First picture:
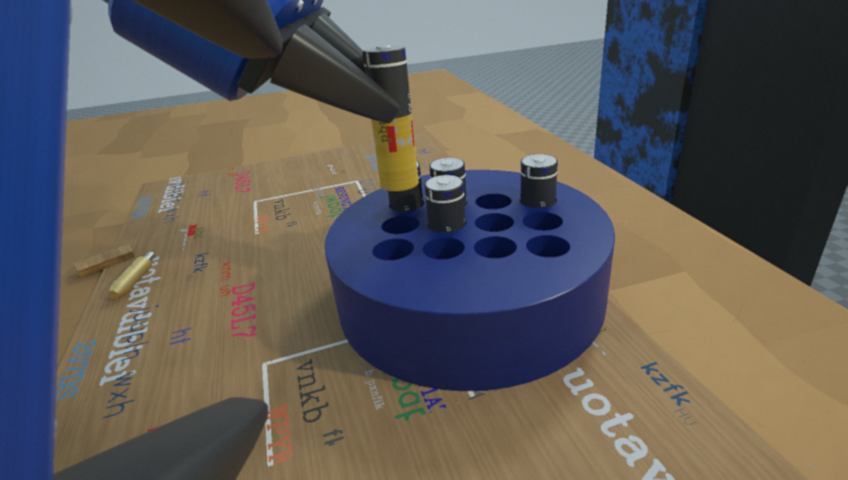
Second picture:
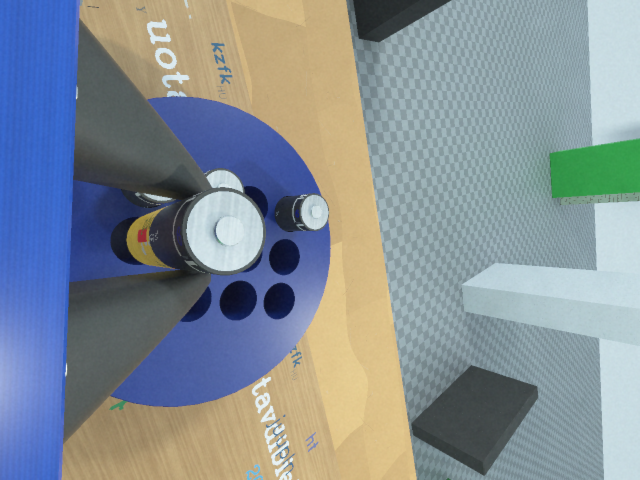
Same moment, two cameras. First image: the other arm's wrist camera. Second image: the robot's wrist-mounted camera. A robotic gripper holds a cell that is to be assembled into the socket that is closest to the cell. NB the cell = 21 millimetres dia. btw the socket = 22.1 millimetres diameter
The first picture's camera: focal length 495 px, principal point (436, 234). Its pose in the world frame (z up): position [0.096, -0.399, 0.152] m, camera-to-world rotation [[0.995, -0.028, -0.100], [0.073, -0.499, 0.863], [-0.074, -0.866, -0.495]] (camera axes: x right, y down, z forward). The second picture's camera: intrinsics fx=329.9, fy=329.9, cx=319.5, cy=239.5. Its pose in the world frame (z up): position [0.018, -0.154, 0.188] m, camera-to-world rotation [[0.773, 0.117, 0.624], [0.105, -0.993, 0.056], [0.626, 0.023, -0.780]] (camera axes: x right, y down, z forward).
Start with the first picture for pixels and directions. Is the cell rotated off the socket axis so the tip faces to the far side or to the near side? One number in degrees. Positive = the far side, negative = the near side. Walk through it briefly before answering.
If it were straight, the cell would be seen about 67° from end-on
It's seen about 69° from end-on
Its back end leans 69 - 67 = 2° to the far side, so its tip points to the near side
So: -2
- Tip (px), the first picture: (399, 184)
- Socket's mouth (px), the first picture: (400, 224)
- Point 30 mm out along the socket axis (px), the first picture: (394, 175)
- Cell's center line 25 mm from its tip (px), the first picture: (394, 139)
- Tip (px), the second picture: (156, 239)
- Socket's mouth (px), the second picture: (138, 241)
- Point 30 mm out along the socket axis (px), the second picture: (154, 242)
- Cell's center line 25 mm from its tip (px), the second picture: (173, 237)
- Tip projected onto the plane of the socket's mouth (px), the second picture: (143, 238)
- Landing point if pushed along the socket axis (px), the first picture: (404, 223)
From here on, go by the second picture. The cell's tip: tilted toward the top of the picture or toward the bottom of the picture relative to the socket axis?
Down
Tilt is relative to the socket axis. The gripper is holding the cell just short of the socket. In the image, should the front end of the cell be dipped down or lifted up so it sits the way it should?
up
